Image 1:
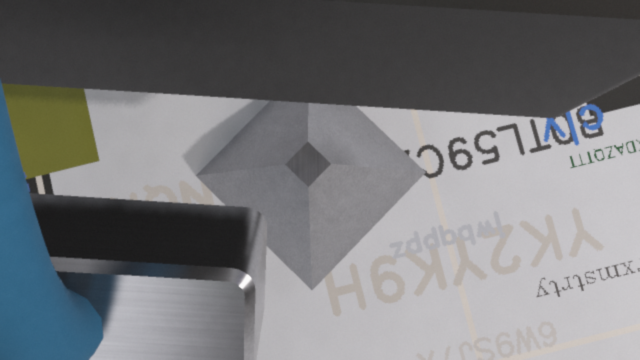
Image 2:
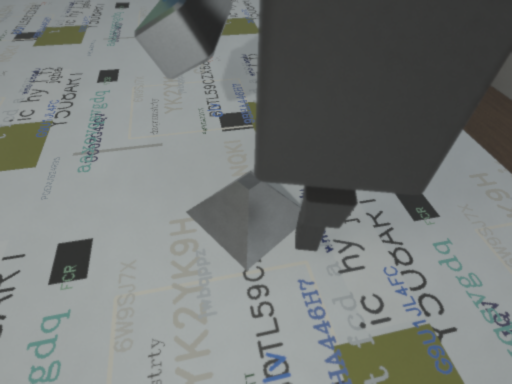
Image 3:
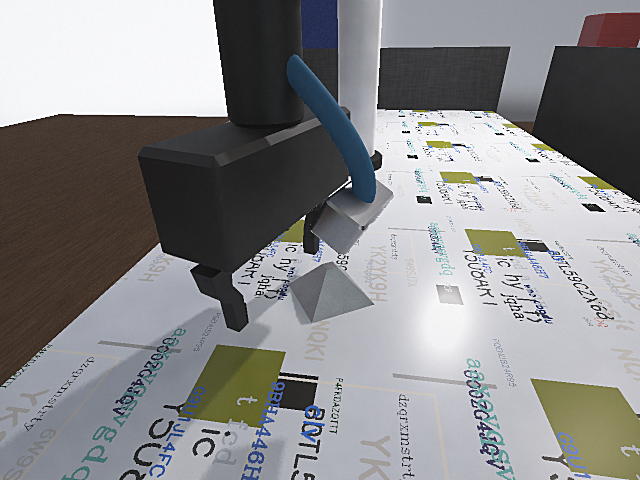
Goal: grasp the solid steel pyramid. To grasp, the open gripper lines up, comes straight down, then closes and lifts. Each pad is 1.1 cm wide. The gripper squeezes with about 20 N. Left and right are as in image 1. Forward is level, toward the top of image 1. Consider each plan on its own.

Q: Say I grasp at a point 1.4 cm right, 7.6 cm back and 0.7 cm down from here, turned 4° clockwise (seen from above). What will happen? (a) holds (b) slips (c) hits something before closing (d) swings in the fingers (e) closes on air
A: e

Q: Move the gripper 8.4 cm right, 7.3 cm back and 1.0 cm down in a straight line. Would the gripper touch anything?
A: Yes.

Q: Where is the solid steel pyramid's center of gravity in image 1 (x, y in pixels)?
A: [309, 171]

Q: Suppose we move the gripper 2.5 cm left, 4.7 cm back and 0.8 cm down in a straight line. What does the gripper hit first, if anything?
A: The solid steel pyramid

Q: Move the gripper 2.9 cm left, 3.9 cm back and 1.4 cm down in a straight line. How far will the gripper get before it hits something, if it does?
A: About 2.0 cm
